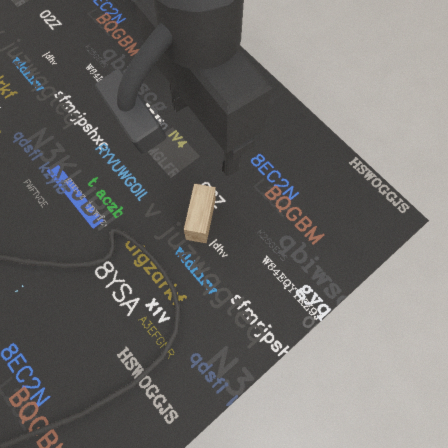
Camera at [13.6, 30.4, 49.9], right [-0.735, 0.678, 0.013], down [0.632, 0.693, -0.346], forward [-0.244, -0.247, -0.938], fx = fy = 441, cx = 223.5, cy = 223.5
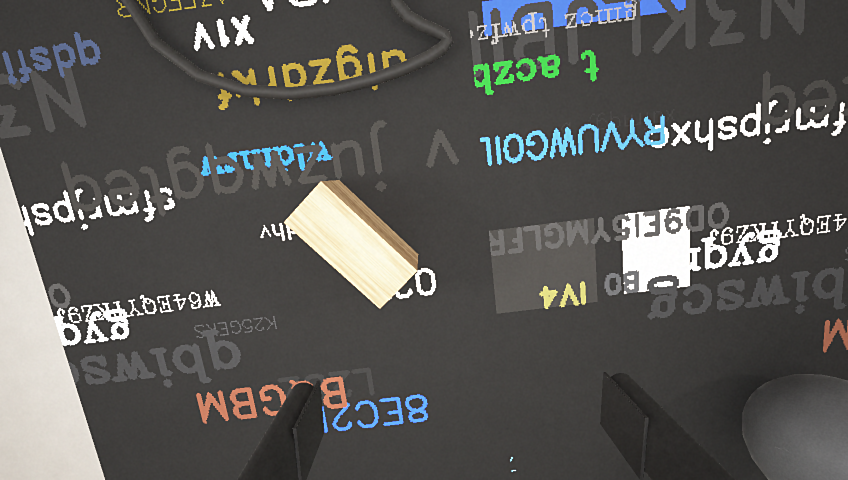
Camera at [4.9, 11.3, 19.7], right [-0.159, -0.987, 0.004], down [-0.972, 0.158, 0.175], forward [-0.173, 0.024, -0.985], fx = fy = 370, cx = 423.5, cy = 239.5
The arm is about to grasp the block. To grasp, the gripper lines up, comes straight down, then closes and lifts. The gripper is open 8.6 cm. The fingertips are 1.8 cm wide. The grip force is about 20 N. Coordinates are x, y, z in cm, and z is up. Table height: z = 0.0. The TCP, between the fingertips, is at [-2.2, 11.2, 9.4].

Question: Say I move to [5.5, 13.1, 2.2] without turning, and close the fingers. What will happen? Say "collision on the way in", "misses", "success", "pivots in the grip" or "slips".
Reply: slips

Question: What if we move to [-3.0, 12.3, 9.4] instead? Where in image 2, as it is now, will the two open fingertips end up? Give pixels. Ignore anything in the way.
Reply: [295, 436] and [570, 428]

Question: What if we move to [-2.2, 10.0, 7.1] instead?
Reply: [371, 364] and [605, 357]

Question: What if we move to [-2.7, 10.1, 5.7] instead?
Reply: [375, 358] and [586, 352]

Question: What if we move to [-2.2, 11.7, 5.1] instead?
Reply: [337, 345] and [541, 339]

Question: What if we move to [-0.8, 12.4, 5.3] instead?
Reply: [314, 320] and [524, 313]

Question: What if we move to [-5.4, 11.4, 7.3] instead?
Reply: [350, 450] and [578, 443]
